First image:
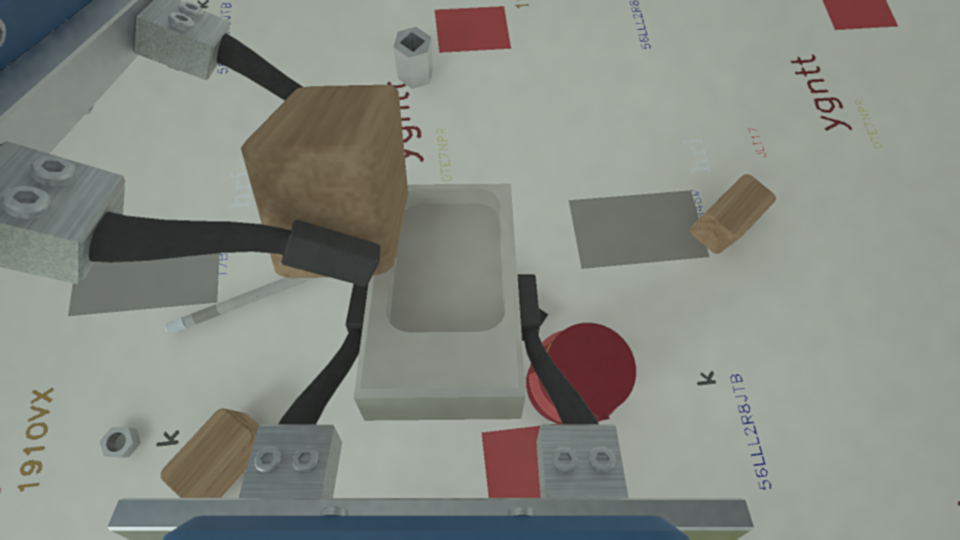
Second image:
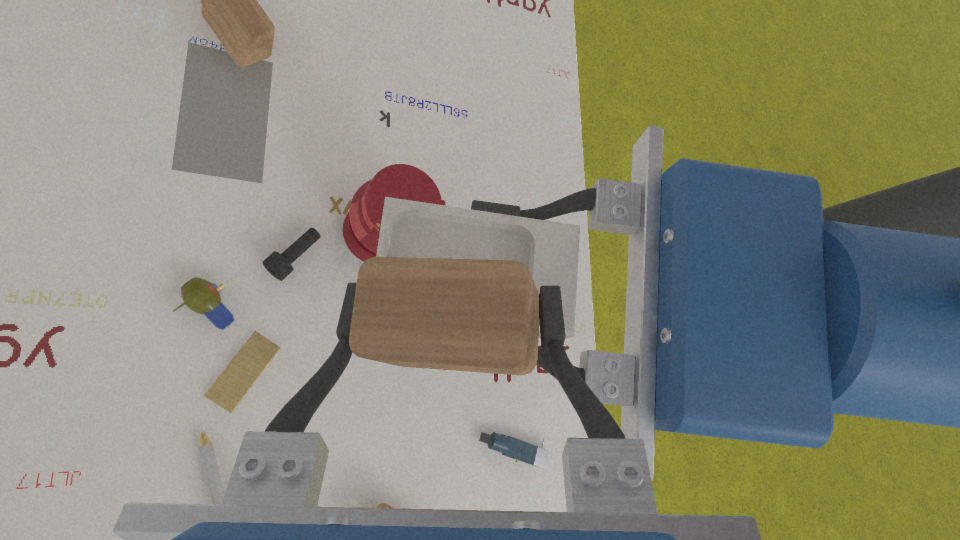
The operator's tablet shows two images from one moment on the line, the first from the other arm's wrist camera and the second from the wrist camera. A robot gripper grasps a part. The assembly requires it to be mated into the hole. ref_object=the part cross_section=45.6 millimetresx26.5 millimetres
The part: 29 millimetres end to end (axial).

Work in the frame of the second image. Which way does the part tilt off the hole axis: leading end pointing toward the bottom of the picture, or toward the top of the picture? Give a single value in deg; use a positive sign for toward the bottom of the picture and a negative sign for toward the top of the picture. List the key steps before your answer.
Leading end at [463, 326]
20 mm back along its center line: [446, 315]
If it were straight, that would be at [473, 317]
The difference has a component of 1.8 px toward the top of the picture
At about 3.75 px/mm, that's 1.8 / 3.75 = 0.5 mm
Its back end leans asin(0.5 / 20) = 1° that way, so its leading end points toward the bottom of the picture
Final answer: 1
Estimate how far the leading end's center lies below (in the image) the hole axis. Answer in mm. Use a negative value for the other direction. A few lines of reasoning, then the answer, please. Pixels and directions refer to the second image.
Leading end at [463, 326], hole at [461, 259]
Gap along the axis ≈ 12.4 mm
Pushed straight in, it lands at [458, 331]
Its miss has a component of 71.5 px toward the bottom of the picture
Scale that way ≈ 2.98 px/mm
Offset = 71.5 / 2.98 = 24.0 mm
Final answer: 24.0
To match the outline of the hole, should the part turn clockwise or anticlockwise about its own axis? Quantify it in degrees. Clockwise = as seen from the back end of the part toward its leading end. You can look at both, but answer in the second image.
clockwise, 1°
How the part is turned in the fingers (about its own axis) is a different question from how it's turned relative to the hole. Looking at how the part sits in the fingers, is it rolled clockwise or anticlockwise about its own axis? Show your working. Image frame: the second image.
Across its leading end, its midline runs from [459, 367] to [467, 286]
Square in the fingers, that would run from [462, 368] to [464, 286]
So it's rolled about 4° clockwise
Final answer: clockwise
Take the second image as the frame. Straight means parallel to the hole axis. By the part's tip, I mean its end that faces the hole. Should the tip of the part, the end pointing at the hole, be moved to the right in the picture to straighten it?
No
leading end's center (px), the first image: [349, 228]
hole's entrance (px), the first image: [447, 253]
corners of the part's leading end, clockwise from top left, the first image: [320, 192], [406, 190], [389, 275], [275, 278]
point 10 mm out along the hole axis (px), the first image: [445, 229]
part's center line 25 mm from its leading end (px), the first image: [333, 130]
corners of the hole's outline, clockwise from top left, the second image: [394, 206], [536, 227], [529, 313], [381, 294]
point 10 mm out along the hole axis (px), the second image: [465, 252]
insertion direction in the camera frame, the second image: [-0.15, 0.22, 0.96]
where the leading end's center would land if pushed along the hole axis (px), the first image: [358, 258]
